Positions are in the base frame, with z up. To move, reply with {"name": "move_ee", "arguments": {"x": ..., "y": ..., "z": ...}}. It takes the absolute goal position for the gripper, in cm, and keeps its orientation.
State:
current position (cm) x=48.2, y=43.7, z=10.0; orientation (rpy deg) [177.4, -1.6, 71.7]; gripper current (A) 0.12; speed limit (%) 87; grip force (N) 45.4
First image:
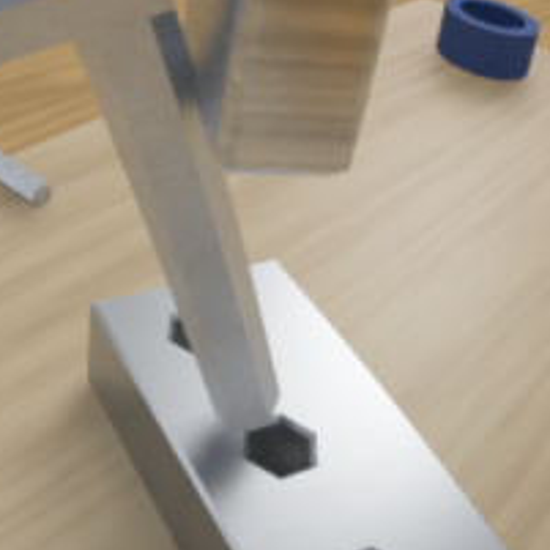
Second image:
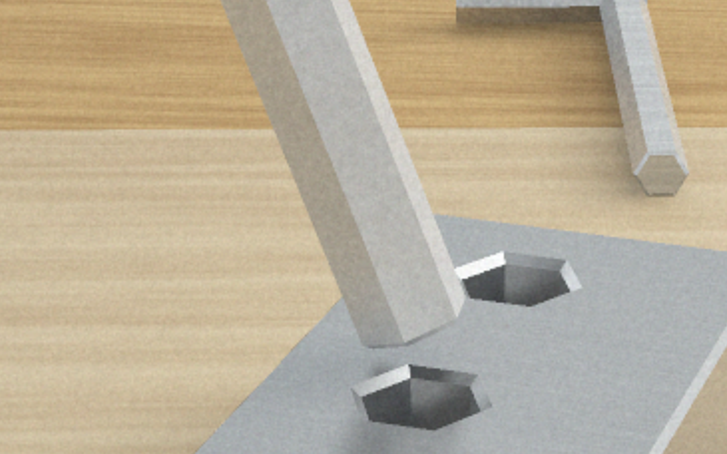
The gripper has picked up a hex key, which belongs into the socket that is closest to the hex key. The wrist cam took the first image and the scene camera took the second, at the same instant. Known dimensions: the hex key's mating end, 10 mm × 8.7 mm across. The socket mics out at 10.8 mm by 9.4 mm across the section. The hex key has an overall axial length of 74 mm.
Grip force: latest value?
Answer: 45.4 N
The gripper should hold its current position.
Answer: {"name": "move_ee", "arguments": {"x": 48.2, "y": 43.7, "z": 10.0}}
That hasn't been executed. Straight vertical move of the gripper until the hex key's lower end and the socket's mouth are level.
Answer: {"name": "move_ee", "arguments": {"x": 48.2, "y": 43.7, "z": 9.7}}
